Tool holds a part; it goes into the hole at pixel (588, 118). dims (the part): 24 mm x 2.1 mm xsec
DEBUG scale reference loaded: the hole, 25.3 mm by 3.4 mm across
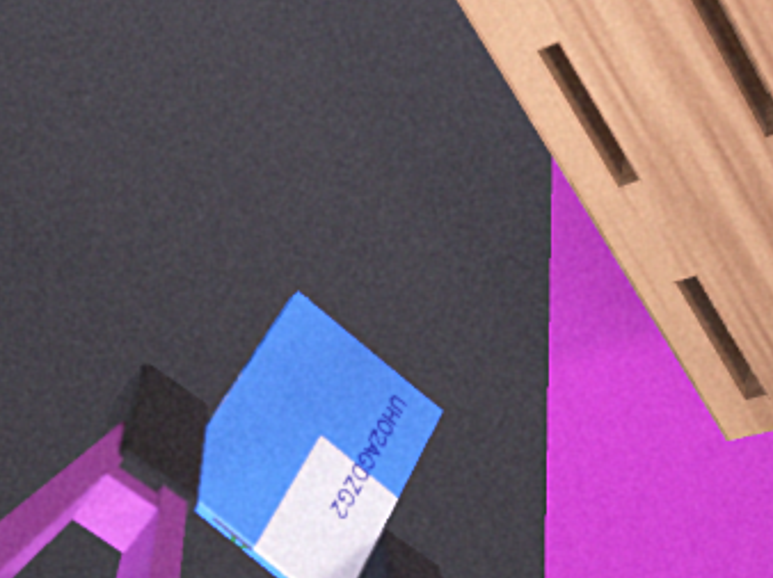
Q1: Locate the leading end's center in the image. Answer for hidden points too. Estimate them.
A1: [366, 353]
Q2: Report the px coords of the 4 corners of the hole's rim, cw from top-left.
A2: [536, 52], [558, 44], [639, 182], [618, 189]
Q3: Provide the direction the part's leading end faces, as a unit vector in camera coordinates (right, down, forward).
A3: [0.45, -0.60, 0.66]
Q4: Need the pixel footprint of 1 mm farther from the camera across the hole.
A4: 5.9
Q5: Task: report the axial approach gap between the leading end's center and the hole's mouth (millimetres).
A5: 45.3 mm
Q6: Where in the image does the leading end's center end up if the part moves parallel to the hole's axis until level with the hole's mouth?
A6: [441, 160]
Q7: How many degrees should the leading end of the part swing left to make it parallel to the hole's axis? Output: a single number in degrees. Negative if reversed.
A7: +8
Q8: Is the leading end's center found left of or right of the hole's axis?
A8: left
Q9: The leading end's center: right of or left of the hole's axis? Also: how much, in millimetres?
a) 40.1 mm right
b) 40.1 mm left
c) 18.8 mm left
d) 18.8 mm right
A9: c
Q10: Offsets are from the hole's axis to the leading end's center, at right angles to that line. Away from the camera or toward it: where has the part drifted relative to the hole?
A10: Away from it
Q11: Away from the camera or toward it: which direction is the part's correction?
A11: Toward the camera.
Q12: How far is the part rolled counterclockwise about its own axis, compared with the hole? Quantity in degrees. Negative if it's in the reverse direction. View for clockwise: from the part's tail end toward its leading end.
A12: +22
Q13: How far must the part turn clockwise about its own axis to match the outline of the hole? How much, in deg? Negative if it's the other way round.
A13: +22
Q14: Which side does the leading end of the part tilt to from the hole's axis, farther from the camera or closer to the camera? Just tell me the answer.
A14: closer
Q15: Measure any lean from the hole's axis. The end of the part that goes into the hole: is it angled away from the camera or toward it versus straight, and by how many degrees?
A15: Toward the camera, 7°
